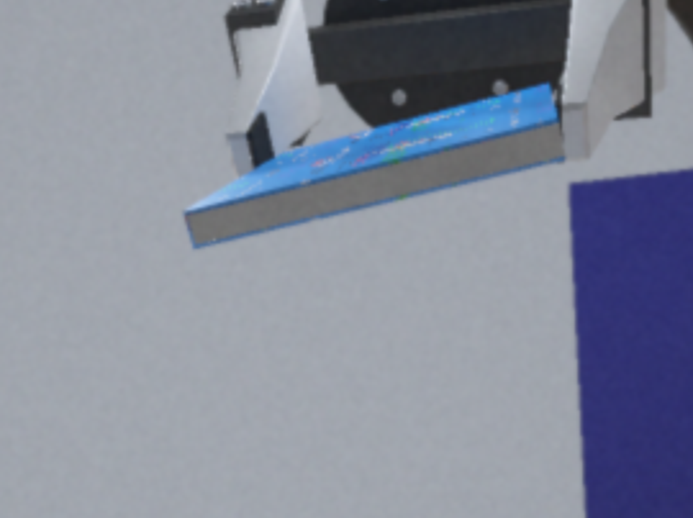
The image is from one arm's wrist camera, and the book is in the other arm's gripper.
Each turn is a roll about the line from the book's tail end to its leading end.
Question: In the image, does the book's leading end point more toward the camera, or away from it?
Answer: Toward
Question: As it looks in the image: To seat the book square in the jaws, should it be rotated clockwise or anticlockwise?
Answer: Clockwise
